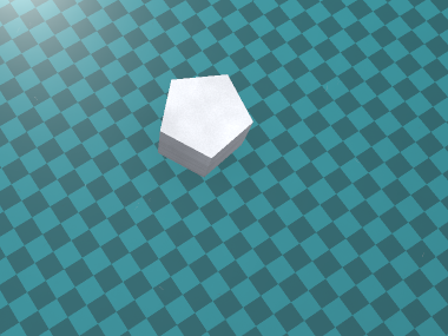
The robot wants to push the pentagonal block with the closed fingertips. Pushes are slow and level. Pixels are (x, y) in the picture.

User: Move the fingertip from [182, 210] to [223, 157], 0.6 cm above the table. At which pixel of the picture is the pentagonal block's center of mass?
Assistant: [201, 124]

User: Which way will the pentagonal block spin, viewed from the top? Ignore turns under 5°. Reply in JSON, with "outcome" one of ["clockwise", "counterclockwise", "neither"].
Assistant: {"outcome": "counterclockwise"}
